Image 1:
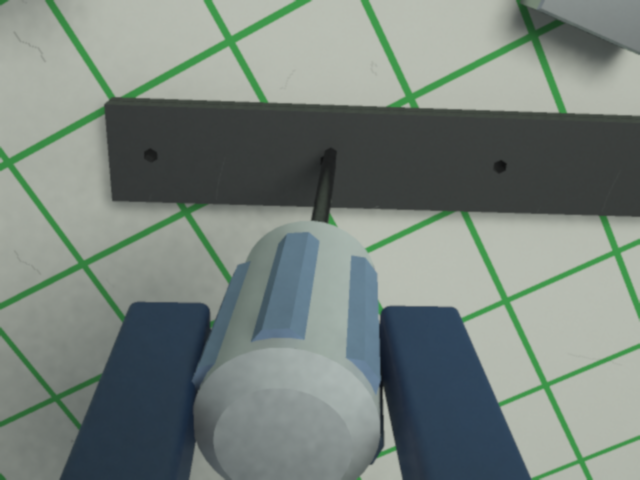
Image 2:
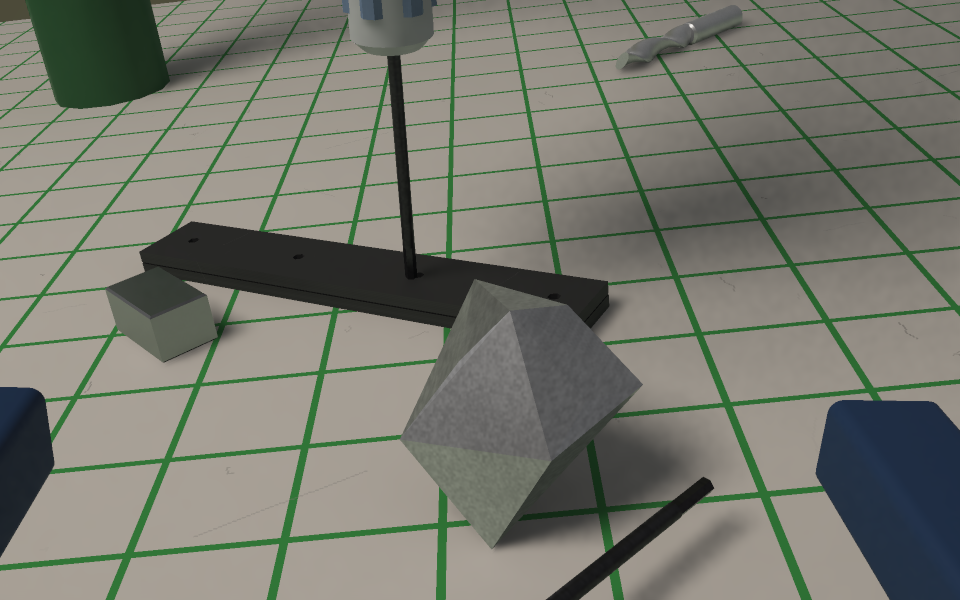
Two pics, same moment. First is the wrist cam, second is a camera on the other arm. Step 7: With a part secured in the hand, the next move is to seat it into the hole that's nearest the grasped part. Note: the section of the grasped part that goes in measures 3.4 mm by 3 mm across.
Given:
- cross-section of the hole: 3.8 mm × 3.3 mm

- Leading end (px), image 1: (330, 153)
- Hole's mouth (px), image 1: (326, 161)
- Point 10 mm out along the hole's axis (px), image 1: (328, 174)
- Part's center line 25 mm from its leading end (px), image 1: (325, 187)
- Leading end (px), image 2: (411, 277)
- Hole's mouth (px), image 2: (417, 275)
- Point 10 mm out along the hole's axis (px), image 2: (412, 243)
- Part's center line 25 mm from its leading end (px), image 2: (405, 197)
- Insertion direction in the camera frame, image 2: [0.11, 0.88, 0.47]
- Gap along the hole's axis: 0 mm
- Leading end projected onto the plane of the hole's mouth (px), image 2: (411, 278)
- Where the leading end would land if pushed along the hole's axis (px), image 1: (330, 153)
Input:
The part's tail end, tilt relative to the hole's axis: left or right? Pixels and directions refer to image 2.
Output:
Right
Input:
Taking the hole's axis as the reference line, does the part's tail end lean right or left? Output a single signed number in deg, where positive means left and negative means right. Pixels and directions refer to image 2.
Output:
-3.8
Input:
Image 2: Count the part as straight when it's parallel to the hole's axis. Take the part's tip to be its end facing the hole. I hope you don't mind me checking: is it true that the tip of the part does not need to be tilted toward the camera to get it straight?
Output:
No
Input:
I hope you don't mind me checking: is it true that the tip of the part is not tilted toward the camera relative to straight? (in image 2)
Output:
Yes
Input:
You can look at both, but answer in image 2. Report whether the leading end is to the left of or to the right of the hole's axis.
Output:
Left
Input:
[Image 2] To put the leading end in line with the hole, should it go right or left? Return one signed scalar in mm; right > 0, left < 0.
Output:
2
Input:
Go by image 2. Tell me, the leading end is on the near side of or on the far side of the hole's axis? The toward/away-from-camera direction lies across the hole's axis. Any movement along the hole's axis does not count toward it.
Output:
Near side
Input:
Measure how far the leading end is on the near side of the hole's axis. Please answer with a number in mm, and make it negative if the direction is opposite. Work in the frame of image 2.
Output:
1
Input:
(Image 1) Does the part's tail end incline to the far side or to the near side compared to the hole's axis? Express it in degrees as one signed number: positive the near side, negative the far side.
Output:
1.0
